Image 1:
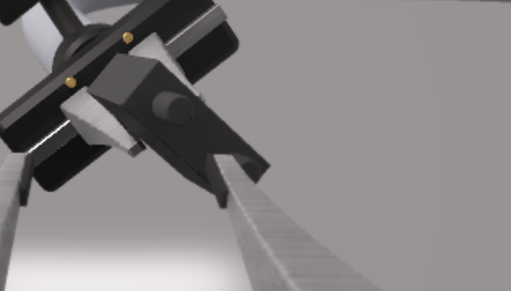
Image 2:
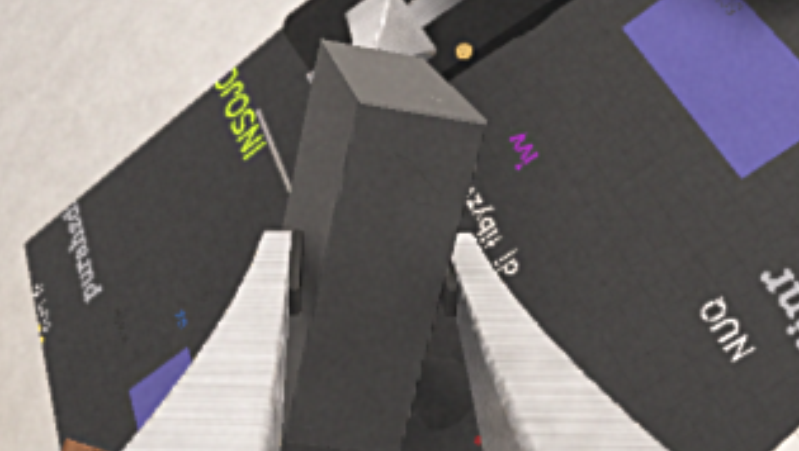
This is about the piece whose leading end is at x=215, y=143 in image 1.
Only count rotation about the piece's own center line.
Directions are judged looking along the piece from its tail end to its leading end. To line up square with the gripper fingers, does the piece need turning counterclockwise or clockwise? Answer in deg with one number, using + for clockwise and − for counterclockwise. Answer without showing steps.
-11
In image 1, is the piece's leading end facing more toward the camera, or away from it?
toward
